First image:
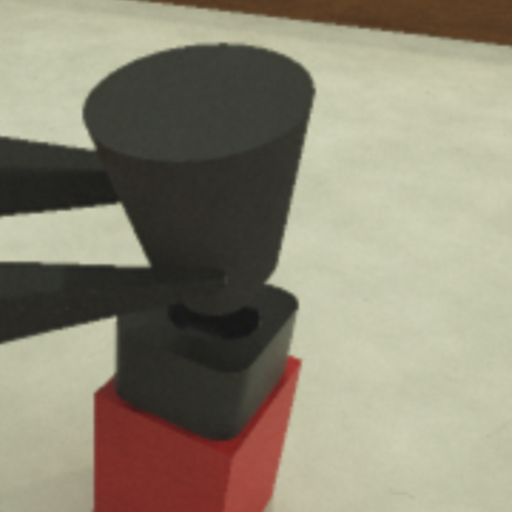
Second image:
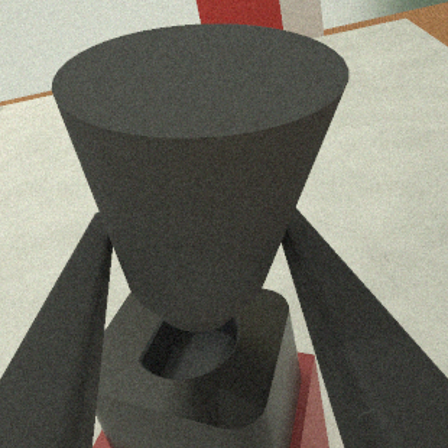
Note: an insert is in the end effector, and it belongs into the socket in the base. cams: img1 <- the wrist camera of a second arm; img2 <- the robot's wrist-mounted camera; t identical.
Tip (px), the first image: (216, 288)
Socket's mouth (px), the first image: (213, 311)
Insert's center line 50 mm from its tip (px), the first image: (199, 143)
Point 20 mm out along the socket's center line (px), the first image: (220, 255)
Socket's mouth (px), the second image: (185, 333)
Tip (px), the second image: (194, 295)
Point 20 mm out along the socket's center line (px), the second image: (167, 275)
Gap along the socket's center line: 0.0121 m
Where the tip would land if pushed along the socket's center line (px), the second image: (204, 329)
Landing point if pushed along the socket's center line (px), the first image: (212, 321)
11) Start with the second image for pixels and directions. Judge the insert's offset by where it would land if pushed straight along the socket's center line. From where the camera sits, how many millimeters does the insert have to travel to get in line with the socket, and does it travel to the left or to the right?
5.3 mm, to the left
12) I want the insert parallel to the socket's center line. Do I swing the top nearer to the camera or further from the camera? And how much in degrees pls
Further, 11.8°
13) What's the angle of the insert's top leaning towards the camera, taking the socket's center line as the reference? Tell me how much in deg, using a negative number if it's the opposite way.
11.8
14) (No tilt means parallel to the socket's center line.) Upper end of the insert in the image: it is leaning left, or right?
right
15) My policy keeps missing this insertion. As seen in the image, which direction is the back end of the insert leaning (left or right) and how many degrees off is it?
Right, 10.3 degrees
